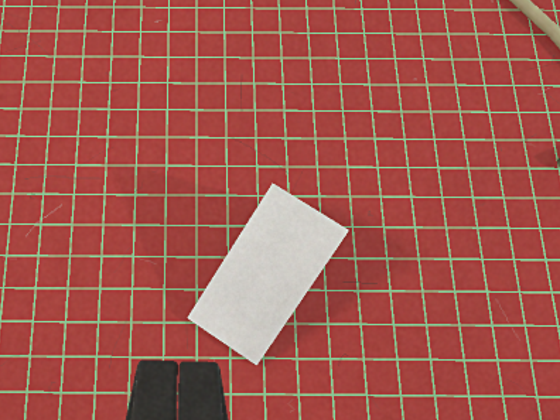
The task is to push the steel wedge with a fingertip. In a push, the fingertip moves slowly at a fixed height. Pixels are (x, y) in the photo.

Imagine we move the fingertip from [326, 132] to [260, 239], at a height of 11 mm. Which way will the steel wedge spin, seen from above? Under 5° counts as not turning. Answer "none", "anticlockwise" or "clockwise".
anticlockwise
